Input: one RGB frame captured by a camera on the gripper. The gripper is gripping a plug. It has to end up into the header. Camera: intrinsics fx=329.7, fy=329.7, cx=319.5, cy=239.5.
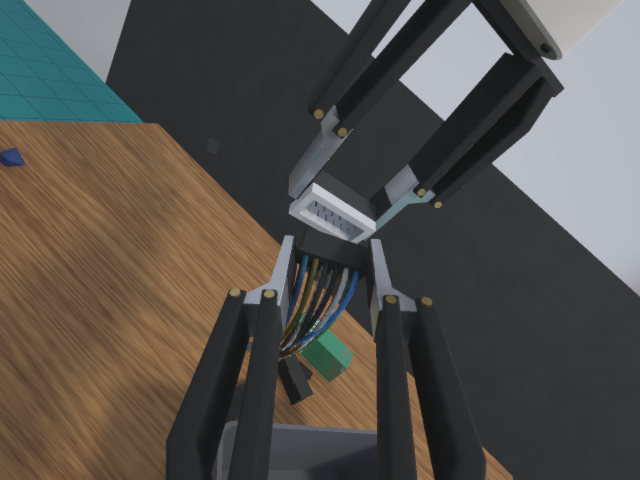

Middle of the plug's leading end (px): [334, 243]
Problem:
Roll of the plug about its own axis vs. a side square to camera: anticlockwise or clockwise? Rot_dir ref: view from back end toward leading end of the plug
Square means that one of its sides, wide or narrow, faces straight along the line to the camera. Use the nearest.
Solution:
Clockwise
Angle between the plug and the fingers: 20.3°
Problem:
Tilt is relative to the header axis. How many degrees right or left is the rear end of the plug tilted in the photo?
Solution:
4.3° left.
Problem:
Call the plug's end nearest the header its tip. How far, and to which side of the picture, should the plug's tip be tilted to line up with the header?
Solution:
4.3° to the left
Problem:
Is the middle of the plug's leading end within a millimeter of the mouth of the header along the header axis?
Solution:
No
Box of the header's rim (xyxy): [298, 199, 365, 242]
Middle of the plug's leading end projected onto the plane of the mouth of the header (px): [335, 226]
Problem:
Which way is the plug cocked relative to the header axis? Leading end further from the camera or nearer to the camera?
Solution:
Nearer
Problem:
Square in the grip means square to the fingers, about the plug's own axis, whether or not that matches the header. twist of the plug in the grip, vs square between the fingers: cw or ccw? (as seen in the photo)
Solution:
cw
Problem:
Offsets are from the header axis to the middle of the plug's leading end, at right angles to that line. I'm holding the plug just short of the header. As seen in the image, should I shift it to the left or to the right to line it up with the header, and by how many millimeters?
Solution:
To the left, 2.1 mm
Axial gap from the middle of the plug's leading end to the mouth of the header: 1.33 cm
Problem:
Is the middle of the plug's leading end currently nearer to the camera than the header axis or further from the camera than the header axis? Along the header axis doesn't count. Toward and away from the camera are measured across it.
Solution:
Further
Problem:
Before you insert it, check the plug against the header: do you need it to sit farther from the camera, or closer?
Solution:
Closer
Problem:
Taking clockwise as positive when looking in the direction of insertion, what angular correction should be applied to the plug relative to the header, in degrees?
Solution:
18.5°
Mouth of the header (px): [332, 222]
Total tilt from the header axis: 6.5°
